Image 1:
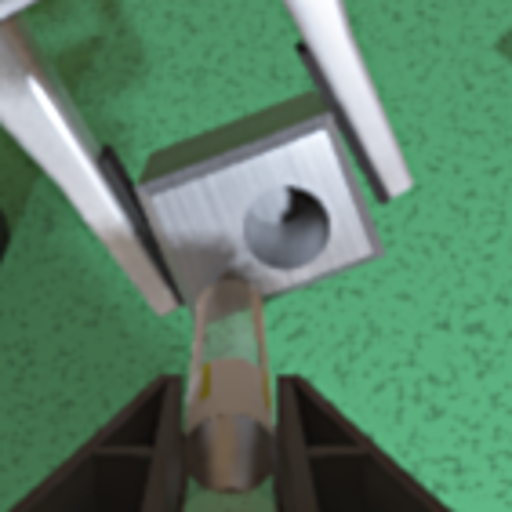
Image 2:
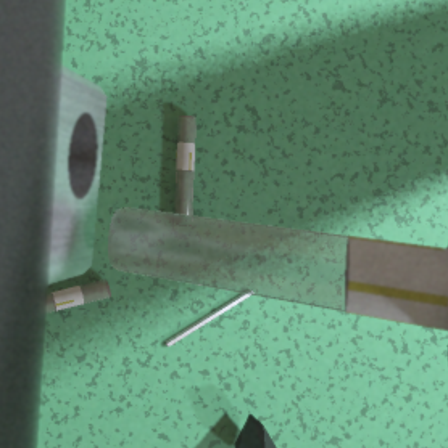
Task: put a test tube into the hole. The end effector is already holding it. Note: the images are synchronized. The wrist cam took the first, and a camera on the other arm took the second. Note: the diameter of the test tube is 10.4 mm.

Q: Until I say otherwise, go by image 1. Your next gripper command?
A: Move the test tube 10.0 mm to the right and 11.1 mm toward the viewer. Then slide it straight in.
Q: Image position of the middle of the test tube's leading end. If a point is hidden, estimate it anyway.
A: [230, 308]
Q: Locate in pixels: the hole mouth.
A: [286, 228]
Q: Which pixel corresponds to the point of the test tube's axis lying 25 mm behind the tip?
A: [230, 370]
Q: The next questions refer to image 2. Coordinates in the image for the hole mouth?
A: [83, 155]
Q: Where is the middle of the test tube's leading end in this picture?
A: [116, 237]
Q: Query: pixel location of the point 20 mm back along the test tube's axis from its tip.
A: [246, 257]
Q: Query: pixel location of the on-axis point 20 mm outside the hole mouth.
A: [215, 167]
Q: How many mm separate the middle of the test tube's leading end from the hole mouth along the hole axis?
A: 4.2 mm
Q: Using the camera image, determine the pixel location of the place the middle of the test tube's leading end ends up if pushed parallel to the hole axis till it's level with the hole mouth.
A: [92, 233]
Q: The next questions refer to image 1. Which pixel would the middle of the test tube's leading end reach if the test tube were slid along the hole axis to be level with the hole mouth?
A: [230, 299]
